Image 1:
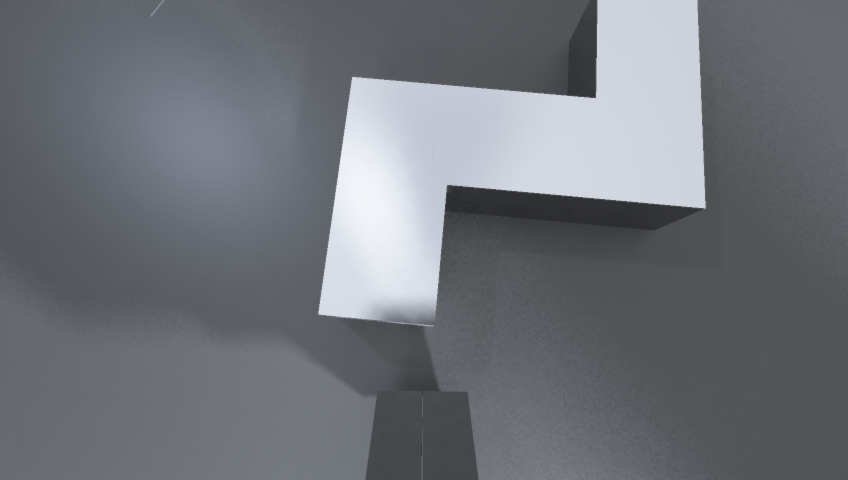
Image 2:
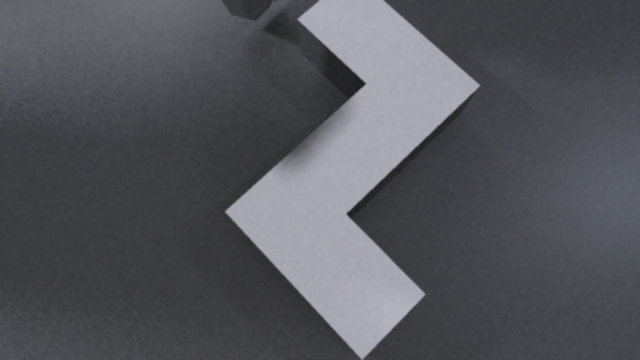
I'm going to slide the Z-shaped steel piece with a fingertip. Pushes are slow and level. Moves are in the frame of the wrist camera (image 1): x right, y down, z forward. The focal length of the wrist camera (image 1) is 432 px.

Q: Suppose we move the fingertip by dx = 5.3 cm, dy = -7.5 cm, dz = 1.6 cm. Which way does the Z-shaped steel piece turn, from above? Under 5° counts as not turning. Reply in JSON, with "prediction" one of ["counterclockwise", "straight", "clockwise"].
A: {"prediction": "counterclockwise"}

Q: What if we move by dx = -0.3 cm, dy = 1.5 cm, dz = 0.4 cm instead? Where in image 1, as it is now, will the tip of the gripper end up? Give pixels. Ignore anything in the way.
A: [412, 459]

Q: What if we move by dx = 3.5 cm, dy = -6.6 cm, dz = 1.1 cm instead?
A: [545, 166]

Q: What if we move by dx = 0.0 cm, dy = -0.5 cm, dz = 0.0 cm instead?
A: [422, 390]
